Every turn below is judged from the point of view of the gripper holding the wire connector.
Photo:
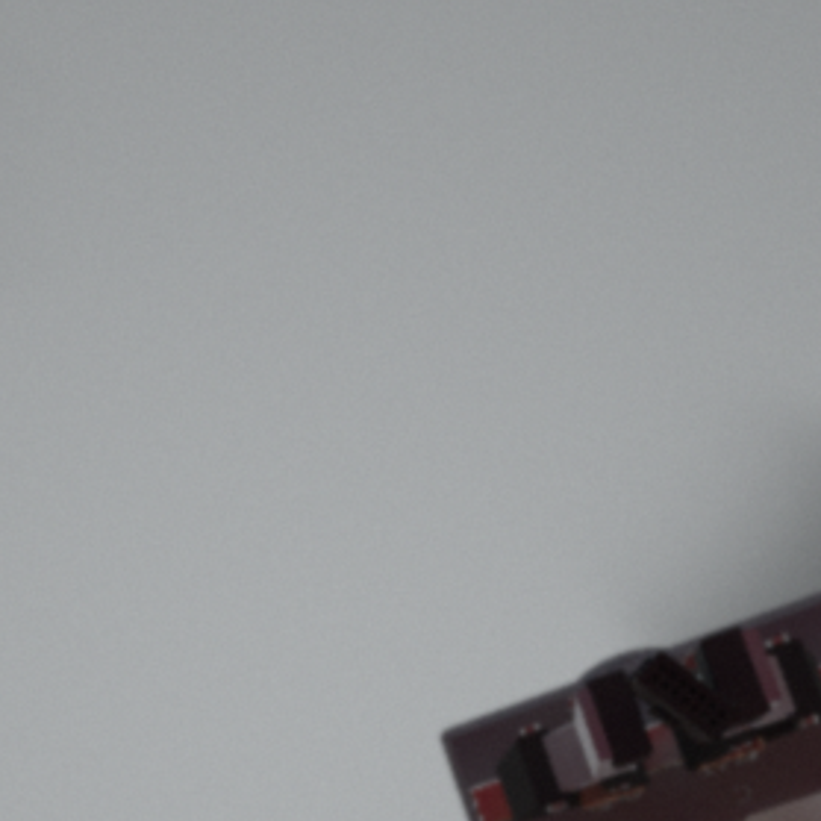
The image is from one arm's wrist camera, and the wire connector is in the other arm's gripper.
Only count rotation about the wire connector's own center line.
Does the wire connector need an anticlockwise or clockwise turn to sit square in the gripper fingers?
anticlockwise
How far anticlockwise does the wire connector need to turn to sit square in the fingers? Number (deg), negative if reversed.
31
